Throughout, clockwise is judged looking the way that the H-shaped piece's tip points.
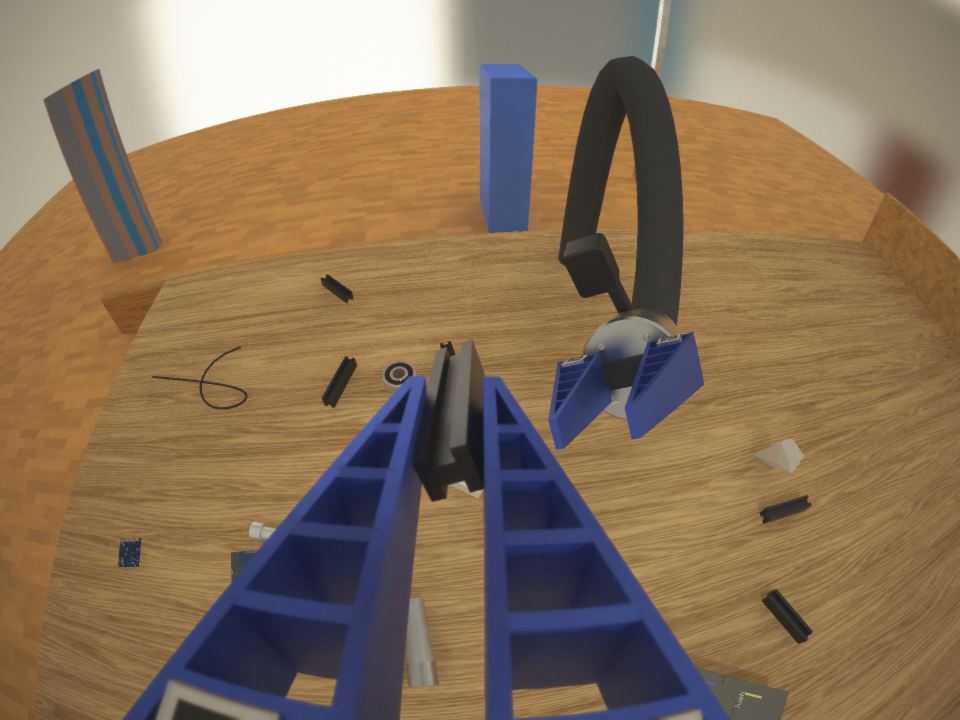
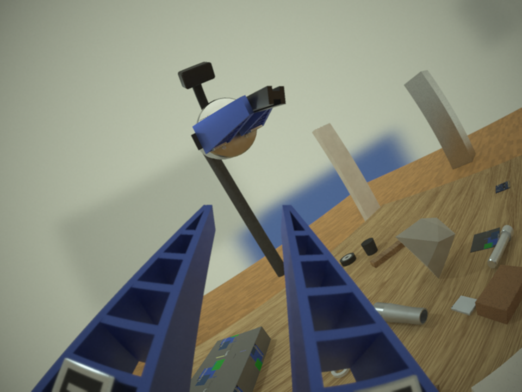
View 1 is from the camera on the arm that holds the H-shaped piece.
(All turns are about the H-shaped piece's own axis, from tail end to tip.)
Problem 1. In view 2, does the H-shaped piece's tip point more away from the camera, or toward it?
toward
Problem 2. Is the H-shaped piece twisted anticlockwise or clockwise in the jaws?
anticlockwise
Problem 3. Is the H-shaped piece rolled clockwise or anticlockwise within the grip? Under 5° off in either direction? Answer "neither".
anticlockwise
